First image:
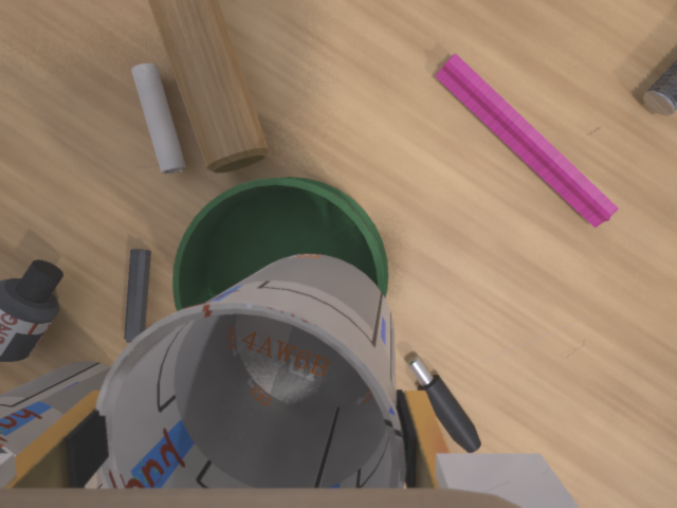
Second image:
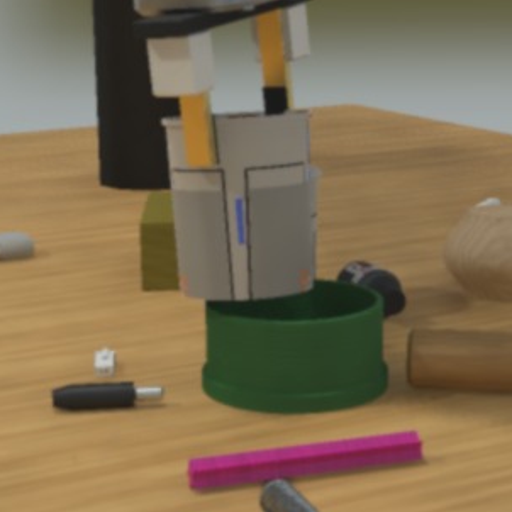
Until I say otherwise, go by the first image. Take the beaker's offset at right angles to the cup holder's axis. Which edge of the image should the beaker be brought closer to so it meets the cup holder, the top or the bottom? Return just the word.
top
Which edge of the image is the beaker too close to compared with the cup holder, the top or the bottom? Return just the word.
bottom
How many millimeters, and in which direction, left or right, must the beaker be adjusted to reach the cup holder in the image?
12.1 mm, left
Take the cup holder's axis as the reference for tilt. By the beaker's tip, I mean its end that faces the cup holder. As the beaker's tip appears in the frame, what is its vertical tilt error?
Tip tilted up
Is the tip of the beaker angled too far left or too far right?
Too far right
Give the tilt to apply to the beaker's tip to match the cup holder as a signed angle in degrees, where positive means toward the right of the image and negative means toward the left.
-4°
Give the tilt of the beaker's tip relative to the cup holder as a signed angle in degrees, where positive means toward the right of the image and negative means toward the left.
+4°
